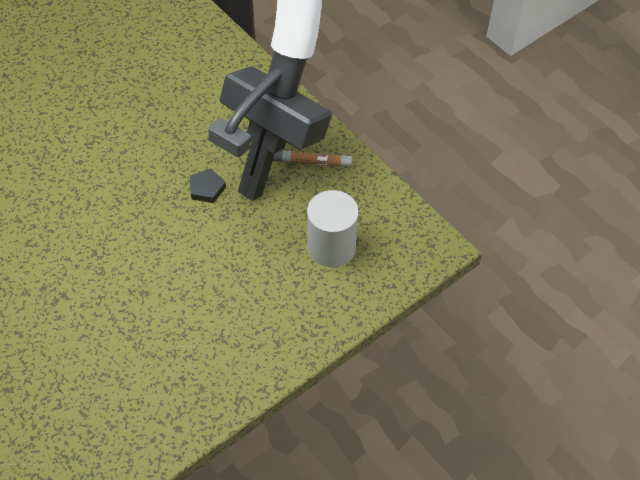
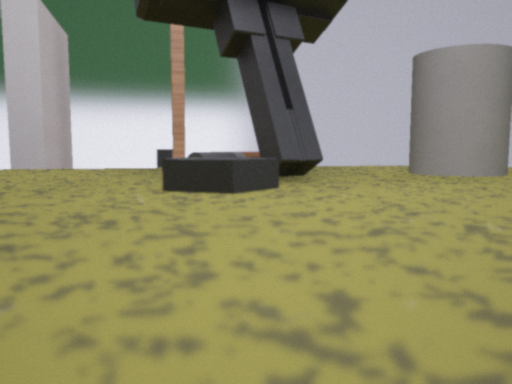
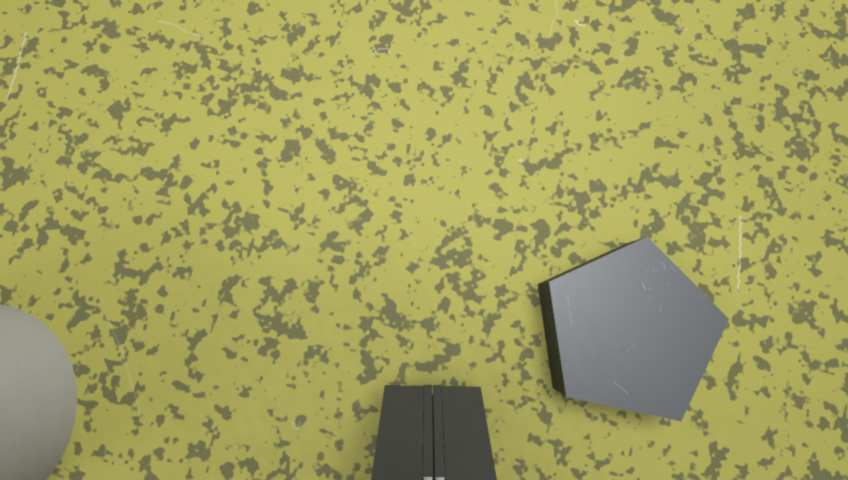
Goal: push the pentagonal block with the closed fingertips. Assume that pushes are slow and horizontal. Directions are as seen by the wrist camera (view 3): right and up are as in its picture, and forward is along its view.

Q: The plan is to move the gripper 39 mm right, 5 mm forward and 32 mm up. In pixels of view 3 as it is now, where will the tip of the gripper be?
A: [559, 305]

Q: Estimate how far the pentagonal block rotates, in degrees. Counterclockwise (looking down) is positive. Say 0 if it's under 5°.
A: -7

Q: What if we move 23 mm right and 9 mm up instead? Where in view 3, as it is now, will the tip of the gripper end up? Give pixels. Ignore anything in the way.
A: [508, 386]

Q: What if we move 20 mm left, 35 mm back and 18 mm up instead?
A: [341, 397]

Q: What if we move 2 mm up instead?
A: [431, 407]

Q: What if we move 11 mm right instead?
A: [468, 415]
